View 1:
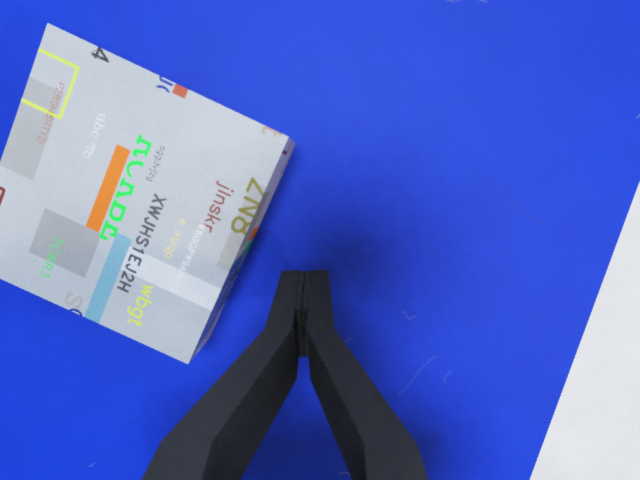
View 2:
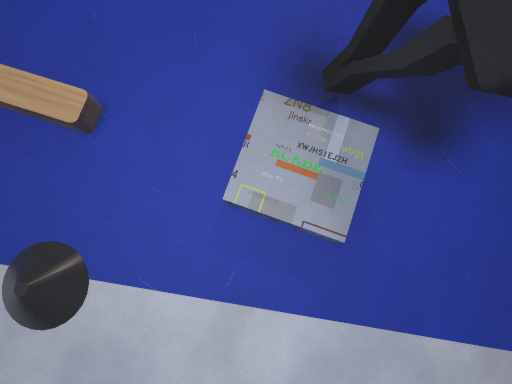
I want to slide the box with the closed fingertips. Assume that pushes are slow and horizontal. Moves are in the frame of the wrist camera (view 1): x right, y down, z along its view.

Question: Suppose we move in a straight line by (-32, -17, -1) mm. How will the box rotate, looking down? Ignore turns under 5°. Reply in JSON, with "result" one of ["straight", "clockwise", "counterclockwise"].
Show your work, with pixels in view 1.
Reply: The push goes from (306, 295) to (206, 242).
In view 1, it goes mostly left.
The center of mass is at (138, 200). Projected to the push's height, it's at (133, 201).
The push's line passes through the center of mass.
Pushing left, through the center of mass, slides it with almost no turn.
Answer: {"result": "straight"}

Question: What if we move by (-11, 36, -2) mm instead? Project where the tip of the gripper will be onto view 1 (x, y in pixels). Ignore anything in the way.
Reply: (273, 410)

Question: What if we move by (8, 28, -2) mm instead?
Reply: (332, 383)

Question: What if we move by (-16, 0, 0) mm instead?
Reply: (256, 295)
